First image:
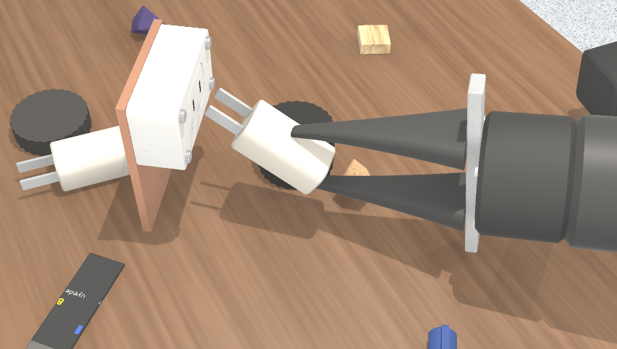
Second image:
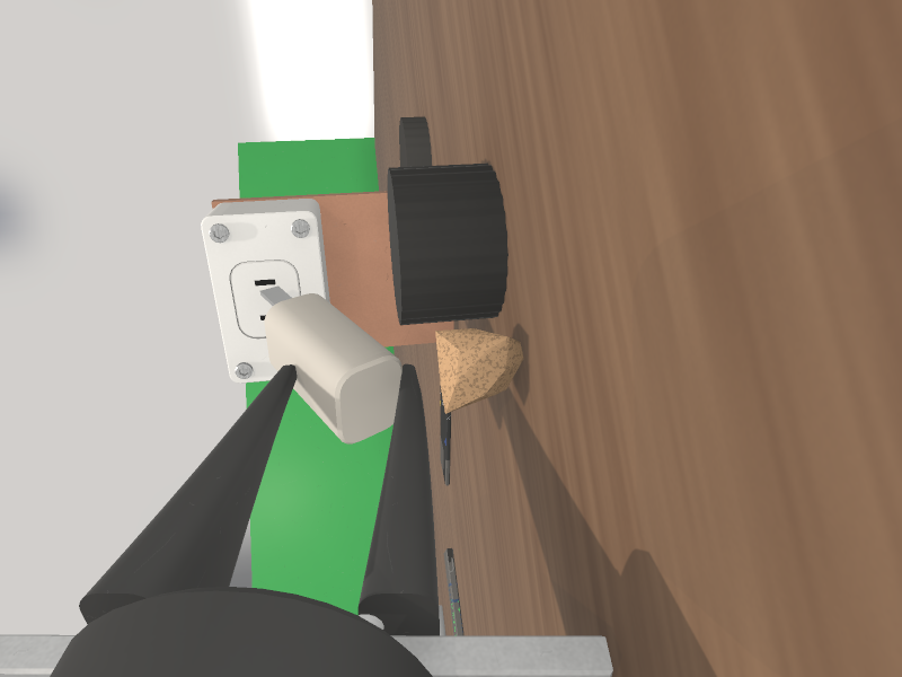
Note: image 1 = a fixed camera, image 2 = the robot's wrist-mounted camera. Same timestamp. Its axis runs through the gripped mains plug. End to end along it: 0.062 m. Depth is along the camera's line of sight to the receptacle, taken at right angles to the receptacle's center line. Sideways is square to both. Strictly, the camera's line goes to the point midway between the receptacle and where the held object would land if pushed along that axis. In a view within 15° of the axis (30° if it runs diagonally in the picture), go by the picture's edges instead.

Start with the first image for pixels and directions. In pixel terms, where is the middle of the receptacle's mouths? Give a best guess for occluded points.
(196, 95)
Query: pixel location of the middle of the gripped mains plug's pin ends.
(211, 100)
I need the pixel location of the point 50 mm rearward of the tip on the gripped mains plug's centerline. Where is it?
(300, 158)
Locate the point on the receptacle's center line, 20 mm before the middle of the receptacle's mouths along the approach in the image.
(239, 100)
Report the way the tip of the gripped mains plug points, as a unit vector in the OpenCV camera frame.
[-0.82, -0.53, -0.22]
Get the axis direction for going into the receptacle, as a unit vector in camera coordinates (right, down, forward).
[-0.99, -0.12, 0.07]
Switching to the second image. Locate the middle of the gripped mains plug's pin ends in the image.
(271, 306)
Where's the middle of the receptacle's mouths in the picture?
(267, 300)
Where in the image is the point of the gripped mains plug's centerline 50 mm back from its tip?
(348, 379)
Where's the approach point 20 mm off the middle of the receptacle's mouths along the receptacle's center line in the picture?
(259, 322)
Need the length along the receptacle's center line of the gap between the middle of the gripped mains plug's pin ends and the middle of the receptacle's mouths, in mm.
6.9 mm
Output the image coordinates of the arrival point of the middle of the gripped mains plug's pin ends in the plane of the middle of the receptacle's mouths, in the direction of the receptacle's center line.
(273, 299)
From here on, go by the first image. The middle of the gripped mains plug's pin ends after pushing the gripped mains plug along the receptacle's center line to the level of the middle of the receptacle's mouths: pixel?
(197, 98)
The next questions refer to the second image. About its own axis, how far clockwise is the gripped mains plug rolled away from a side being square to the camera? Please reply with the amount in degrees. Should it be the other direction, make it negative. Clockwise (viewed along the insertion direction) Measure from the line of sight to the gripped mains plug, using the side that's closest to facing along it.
33.1
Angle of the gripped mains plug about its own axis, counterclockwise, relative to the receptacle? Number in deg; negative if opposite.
0.0
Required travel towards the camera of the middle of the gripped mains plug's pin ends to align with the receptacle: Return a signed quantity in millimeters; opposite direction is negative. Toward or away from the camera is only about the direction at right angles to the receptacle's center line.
-0.8
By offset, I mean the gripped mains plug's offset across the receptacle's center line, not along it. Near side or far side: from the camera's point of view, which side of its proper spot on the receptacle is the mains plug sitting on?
Near side
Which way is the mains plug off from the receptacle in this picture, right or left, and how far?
Right, 1.8 mm
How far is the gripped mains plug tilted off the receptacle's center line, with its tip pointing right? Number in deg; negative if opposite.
-30.4
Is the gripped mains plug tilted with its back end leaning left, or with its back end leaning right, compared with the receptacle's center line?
right
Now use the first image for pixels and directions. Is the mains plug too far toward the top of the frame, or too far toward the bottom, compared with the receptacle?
Too far toward the bottom
